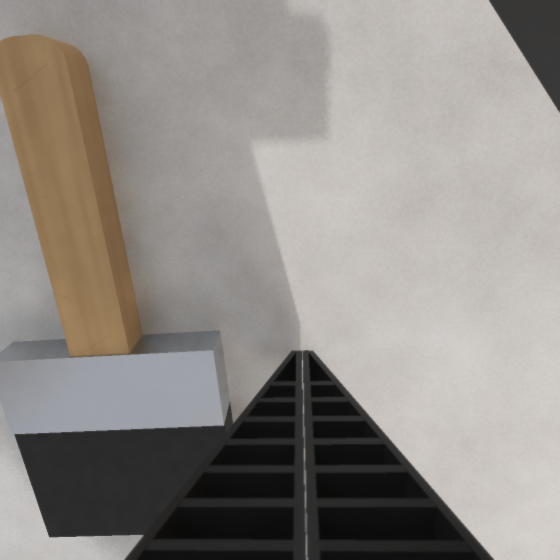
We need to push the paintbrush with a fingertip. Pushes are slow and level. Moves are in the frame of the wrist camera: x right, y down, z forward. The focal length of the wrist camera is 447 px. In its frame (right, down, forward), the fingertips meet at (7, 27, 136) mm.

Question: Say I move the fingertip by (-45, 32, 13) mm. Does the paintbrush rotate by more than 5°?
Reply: Yes.
